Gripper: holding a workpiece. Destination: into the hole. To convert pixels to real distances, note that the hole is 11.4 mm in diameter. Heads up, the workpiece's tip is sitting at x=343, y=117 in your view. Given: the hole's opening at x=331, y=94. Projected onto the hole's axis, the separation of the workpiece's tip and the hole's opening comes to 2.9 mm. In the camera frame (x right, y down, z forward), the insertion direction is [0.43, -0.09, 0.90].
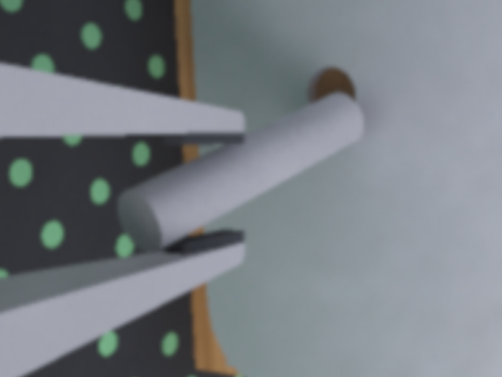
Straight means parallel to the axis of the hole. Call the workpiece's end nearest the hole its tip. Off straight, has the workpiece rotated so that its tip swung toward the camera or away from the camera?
Toward the camera
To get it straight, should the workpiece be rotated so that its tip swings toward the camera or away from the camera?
Away from the camera
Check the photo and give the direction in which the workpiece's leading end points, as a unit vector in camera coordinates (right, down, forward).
[0.59, -0.32, 0.74]
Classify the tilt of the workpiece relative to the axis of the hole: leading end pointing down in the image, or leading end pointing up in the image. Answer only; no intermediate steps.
Up
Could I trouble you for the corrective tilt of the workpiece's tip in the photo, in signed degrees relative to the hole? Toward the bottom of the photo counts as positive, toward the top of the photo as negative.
+12°
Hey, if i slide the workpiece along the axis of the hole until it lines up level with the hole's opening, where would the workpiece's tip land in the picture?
x=349, y=116
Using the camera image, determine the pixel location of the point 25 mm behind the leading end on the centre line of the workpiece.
x=256, y=162
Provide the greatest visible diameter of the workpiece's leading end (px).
52
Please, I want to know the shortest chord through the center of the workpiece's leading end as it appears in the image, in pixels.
37
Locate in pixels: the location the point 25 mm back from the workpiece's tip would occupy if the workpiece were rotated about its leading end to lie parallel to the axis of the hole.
x=276, y=129
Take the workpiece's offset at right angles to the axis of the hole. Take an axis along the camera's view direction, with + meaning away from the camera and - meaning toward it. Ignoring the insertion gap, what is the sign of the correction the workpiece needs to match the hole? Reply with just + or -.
+
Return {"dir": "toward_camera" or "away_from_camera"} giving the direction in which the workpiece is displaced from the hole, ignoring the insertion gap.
{"dir": "toward_camera"}
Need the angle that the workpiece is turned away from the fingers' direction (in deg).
22
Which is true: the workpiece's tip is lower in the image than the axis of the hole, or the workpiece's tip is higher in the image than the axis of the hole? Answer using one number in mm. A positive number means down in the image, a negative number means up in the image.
5
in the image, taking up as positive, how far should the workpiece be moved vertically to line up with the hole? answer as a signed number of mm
+5 mm
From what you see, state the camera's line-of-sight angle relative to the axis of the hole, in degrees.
29
